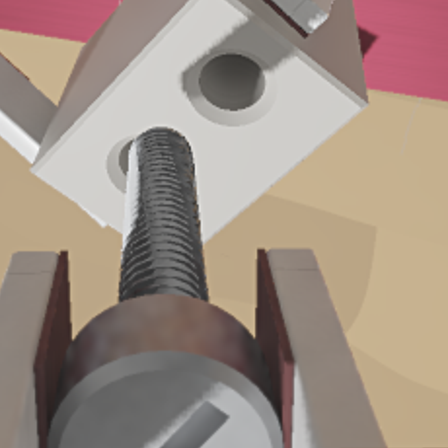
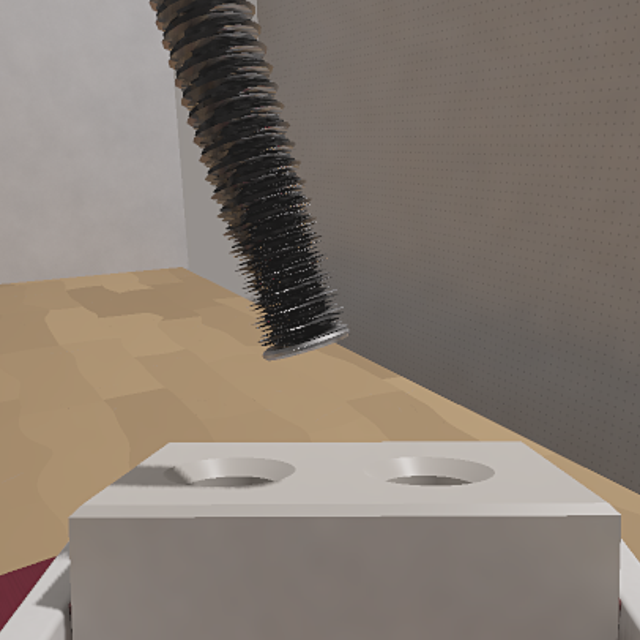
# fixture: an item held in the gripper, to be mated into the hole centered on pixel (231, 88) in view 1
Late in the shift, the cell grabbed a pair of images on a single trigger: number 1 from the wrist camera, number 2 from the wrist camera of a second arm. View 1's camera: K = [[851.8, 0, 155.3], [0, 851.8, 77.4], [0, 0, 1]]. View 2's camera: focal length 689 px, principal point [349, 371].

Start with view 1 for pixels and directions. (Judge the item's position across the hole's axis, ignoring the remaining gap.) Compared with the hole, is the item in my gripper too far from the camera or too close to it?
It's too far from the camera.

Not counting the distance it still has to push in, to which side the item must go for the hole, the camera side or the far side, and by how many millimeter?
To the camera side, 5.0 mm.

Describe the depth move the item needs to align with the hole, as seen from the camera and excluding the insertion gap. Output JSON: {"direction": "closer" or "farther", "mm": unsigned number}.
{"direction": "closer", "mm": 5.0}

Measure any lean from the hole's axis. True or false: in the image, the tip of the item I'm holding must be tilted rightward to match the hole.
True

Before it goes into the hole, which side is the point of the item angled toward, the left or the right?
It's angled toward the left.

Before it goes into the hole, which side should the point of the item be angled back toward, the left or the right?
It should be angled back toward the right.

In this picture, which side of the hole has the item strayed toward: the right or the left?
It has strayed toward the left.

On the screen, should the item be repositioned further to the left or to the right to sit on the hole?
It should be repositioned further to the right.

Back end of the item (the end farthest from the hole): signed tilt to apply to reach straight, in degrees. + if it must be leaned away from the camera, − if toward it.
16.0°

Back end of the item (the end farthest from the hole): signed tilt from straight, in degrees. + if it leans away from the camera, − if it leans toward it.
-16.0°

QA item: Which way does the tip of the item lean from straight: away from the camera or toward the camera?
The tip leans 16.0° away from the camera.
